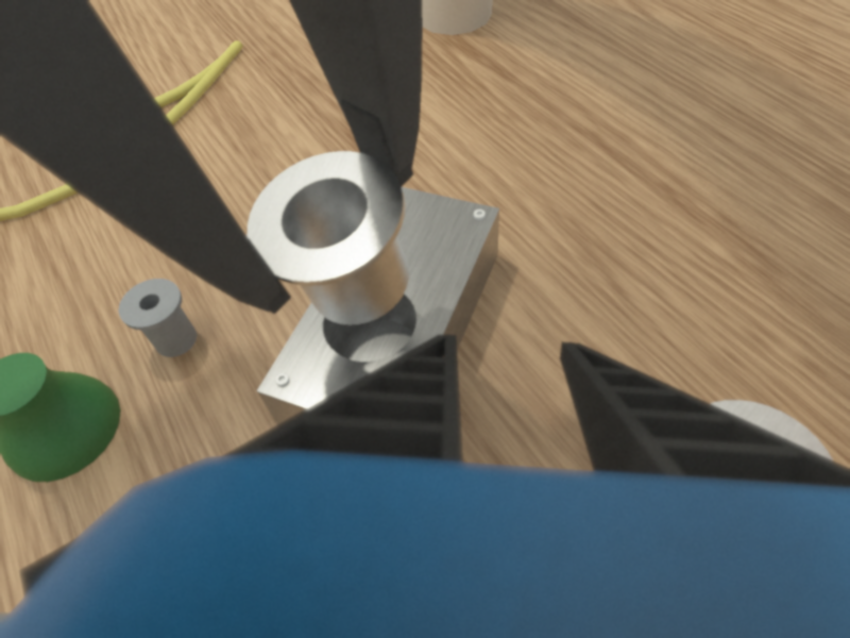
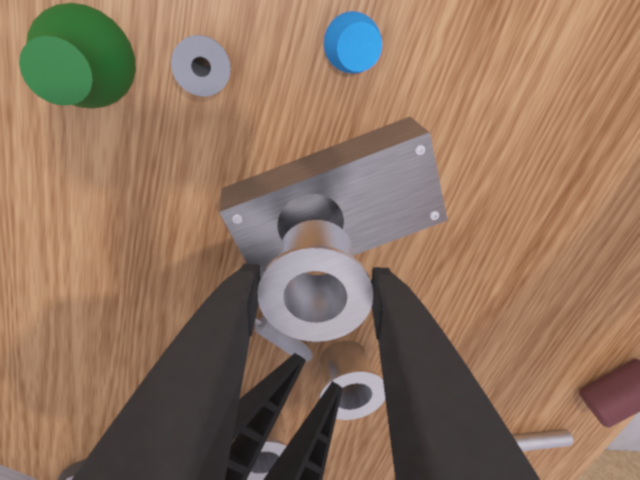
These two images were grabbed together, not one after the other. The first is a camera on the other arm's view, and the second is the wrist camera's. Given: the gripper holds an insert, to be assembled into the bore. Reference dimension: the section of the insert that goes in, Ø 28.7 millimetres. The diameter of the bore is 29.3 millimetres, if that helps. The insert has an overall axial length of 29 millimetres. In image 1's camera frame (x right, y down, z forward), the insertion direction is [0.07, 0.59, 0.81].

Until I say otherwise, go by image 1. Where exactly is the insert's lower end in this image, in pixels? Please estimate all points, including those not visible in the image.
[358, 279]
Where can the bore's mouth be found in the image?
[369, 321]
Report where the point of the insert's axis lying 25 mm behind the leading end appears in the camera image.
[330, 223]
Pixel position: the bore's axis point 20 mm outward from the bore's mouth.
[359, 279]
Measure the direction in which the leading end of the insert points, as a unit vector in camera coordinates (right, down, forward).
[0.19, 0.49, 0.85]
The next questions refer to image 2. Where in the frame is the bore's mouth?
[310, 224]
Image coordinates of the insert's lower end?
[316, 252]
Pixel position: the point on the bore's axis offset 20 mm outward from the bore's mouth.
[317, 248]
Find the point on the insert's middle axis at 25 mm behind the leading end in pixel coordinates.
[315, 289]
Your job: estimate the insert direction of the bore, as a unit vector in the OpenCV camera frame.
[-0.15, -0.51, 0.85]
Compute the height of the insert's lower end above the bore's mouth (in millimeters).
21.4 mm
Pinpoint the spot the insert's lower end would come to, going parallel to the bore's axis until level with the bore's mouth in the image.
[309, 226]
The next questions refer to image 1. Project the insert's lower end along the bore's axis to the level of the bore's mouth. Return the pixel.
[370, 323]
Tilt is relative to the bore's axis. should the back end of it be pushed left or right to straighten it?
right
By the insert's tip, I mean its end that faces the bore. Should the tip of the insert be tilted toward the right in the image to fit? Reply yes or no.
no
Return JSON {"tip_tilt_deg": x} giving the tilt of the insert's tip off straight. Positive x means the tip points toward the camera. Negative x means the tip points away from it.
{"tip_tilt_deg": -4.3}
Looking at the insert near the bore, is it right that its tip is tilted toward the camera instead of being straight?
No
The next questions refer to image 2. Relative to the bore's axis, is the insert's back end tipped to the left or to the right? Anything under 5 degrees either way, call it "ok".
Left
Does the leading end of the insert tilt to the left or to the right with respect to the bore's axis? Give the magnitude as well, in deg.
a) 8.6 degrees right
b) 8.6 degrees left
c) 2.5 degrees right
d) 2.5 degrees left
a
